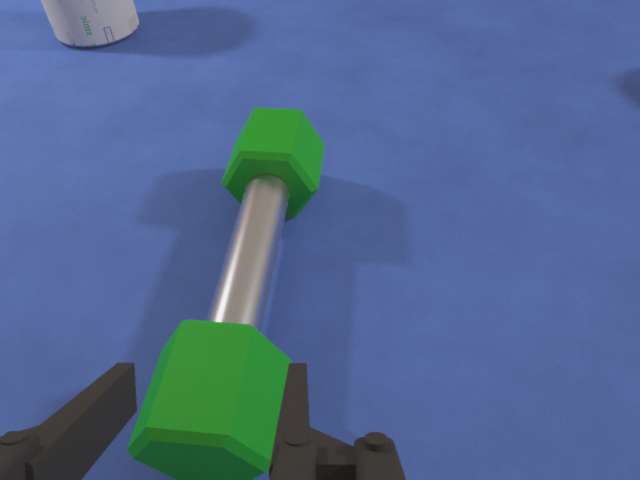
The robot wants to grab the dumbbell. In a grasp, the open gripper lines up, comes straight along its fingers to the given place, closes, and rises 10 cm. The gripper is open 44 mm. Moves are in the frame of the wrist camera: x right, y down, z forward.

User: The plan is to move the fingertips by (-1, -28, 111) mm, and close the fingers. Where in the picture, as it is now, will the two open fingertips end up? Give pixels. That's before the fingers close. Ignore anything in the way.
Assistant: (215, 267) and (301, 267)

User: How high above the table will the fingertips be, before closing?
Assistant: 11 mm

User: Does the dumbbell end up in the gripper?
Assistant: Yes

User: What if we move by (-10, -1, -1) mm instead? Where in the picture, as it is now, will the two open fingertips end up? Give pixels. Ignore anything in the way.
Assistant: (97, 386) and (252, 386)

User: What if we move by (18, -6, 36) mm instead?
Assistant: (221, 342) and (344, 342)

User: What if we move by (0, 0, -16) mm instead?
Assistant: (111, 406) and (285, 406)

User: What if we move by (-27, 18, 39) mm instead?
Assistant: (101, 405) and (221, 405)

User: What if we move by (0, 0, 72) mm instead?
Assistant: (197, 337) and (299, 337)

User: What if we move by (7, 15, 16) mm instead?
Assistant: (176, 417) and (313, 418)

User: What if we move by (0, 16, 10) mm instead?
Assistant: (147, 428) and (291, 429)
